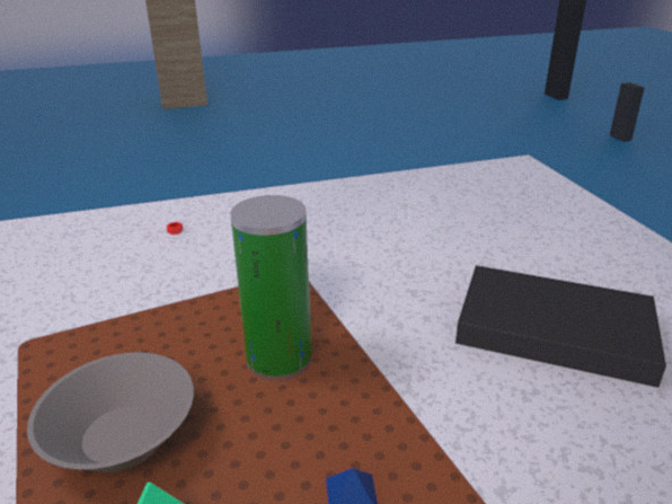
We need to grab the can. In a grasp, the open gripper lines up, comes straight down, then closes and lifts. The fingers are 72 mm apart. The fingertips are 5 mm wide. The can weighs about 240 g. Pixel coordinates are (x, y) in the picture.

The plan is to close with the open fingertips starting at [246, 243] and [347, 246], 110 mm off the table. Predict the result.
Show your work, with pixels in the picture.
Way in: a finger hits the can at [240, 215].
Answer: A finger hits the can on the way in.
